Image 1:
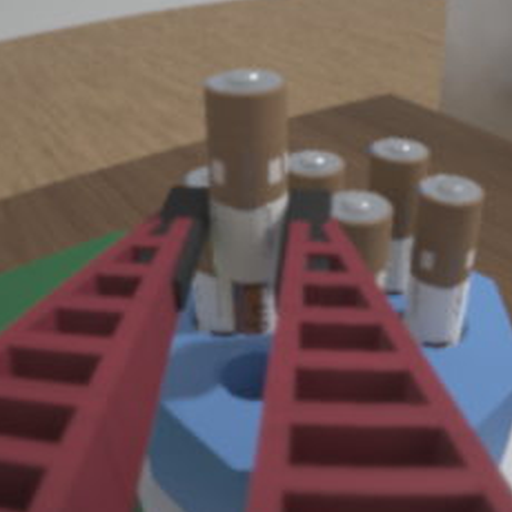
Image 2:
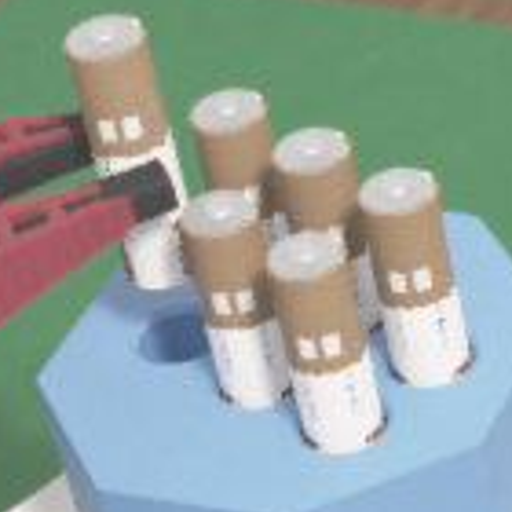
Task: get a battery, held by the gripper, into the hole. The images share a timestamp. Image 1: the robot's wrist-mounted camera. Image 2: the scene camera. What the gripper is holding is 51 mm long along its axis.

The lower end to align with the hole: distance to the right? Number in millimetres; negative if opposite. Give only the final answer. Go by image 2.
-0.7
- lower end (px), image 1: [253, 315]
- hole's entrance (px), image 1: [255, 371]
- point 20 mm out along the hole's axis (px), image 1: [251, 299]
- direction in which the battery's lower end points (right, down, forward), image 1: [-0.02, 0.87, 0.50]
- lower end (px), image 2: [164, 266]
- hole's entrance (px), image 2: [178, 333]
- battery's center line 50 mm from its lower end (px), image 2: [103, 36]
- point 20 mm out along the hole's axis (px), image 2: [155, 247]
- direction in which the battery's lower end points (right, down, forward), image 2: [0.13, 0.70, 0.70]
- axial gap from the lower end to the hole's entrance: 15.4 mm
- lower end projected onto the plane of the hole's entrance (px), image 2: [182, 332]
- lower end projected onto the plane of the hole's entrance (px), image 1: [255, 369]
